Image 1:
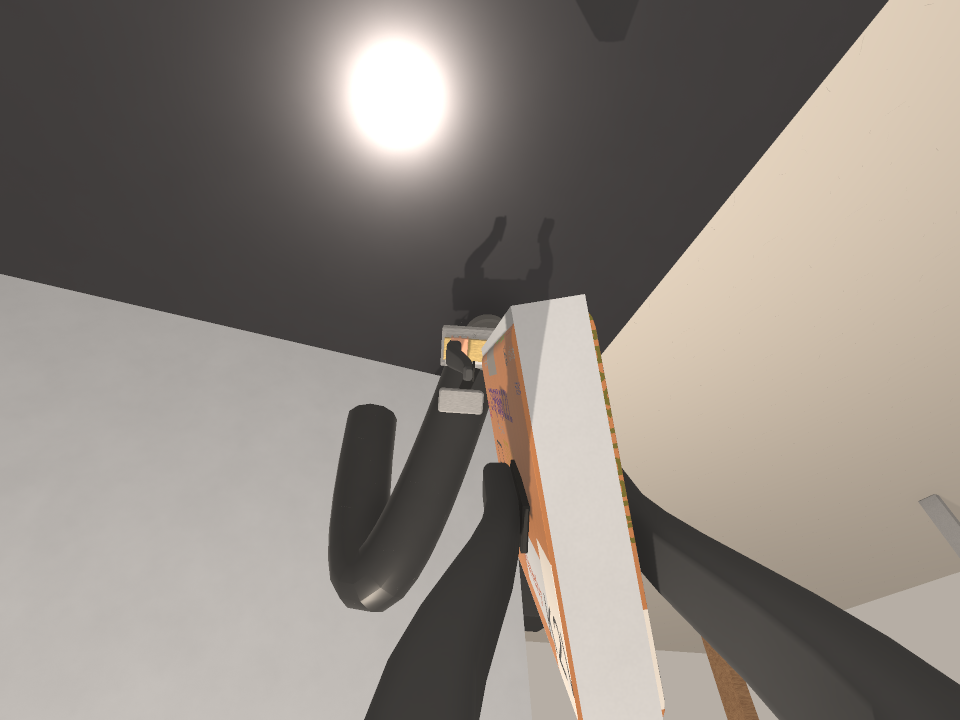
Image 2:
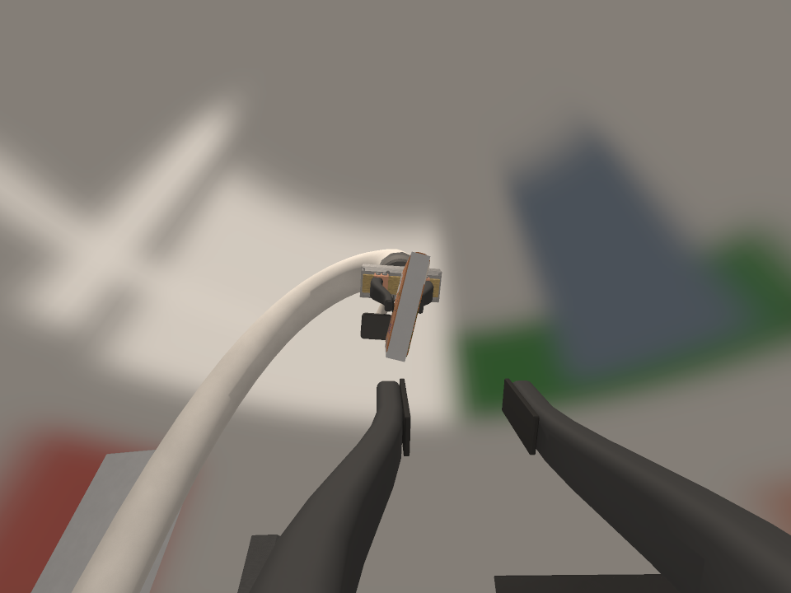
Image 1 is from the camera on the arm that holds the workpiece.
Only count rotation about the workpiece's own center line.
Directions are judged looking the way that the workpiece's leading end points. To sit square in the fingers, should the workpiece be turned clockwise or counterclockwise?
Clockwise
